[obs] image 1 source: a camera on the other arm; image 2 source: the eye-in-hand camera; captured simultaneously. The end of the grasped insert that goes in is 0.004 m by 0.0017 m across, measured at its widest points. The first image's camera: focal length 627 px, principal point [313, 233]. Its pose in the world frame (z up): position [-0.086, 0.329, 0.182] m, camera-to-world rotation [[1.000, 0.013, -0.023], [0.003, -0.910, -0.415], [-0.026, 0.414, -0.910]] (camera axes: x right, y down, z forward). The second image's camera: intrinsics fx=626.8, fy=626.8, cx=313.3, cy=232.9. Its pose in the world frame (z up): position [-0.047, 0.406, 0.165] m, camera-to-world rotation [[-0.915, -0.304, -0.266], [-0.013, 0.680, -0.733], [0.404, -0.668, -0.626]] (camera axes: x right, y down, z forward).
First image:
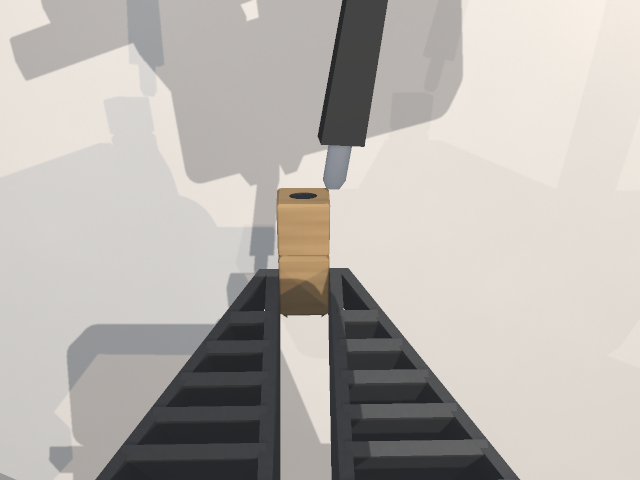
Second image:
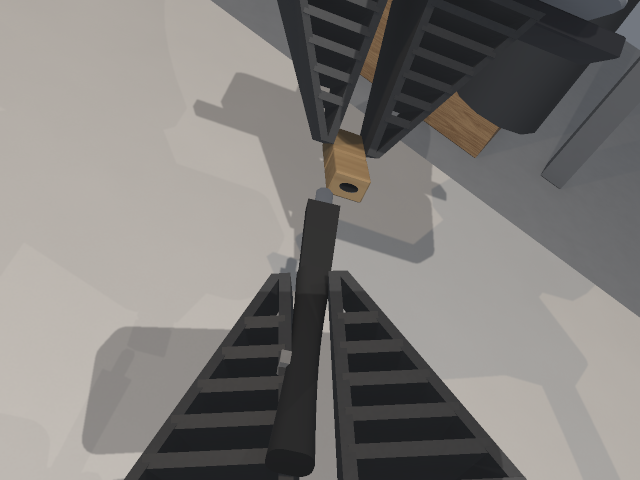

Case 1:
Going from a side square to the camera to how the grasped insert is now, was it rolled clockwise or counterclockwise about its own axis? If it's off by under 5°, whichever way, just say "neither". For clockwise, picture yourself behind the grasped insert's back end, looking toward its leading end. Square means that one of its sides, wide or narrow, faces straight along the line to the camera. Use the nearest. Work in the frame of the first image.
Counterclockwise
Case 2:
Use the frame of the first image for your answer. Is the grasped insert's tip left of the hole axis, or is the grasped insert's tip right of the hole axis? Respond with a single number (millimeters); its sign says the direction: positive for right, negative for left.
5
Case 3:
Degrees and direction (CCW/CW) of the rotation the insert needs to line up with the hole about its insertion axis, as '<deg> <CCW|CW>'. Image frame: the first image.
9 CW
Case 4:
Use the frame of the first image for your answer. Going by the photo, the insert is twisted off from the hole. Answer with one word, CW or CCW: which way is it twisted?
CCW
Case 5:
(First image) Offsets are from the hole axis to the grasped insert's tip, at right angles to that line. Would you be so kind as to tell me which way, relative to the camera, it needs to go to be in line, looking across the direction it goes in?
Toward the camera
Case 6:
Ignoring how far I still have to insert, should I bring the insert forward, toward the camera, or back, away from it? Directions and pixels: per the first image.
I should bring it forward.
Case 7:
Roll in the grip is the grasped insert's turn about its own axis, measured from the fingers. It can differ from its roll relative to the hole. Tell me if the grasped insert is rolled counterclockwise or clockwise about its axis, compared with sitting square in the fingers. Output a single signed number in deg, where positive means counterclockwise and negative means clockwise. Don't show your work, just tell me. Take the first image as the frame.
-14
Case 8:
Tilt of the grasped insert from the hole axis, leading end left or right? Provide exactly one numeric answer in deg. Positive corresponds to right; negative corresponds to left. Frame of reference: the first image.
-8
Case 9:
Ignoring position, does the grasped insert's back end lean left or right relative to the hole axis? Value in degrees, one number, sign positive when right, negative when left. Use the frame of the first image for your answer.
8
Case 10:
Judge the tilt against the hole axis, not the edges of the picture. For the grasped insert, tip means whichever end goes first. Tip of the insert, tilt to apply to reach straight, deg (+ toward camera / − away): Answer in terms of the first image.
2°
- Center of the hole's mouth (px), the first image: [303, 195]
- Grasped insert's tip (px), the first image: [332, 188]
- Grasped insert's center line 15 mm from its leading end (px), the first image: [347, 106]
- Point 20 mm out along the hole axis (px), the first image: [301, 79]
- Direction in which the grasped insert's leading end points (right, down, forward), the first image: [-0.13, 0.83, 0.54]
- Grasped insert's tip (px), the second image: [325, 189]
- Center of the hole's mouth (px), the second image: [348, 187]
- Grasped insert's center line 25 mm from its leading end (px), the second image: [317, 248]
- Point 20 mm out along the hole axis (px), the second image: [356, 239]
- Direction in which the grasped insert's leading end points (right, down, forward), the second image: [0.08, -0.53, 0.85]
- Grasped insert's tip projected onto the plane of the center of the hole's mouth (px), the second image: [325, 188]
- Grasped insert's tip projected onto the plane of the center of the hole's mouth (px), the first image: [332, 189]
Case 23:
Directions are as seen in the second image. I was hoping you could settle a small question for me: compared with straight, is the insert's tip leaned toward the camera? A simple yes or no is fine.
No
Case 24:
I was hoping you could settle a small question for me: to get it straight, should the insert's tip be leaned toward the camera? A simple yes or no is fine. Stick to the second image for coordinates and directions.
Yes
